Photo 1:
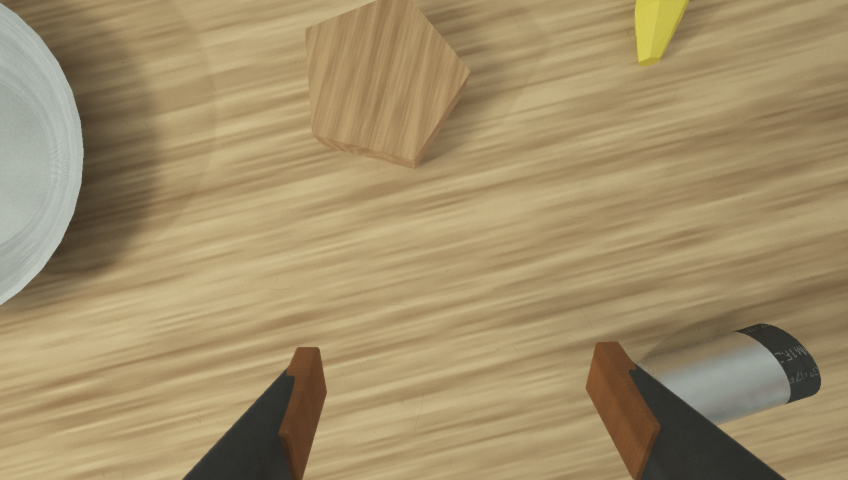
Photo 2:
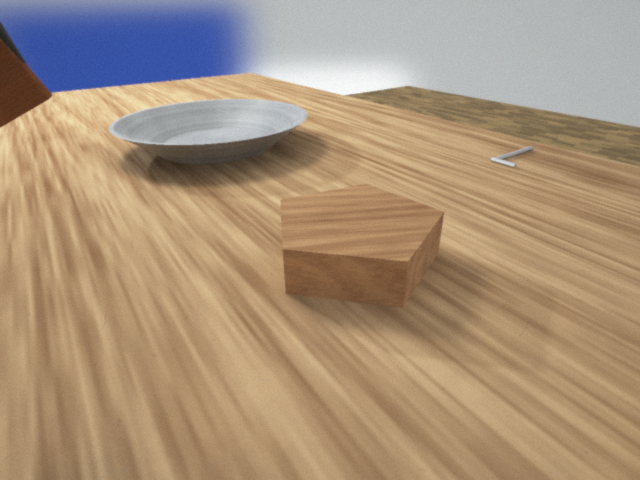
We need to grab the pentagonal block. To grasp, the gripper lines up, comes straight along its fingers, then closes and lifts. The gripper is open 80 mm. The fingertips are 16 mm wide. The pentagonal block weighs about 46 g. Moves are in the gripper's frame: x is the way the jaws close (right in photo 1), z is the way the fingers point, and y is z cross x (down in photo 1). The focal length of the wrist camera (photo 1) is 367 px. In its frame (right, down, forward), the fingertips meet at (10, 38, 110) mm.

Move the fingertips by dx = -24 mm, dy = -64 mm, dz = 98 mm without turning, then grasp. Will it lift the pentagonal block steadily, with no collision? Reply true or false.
true
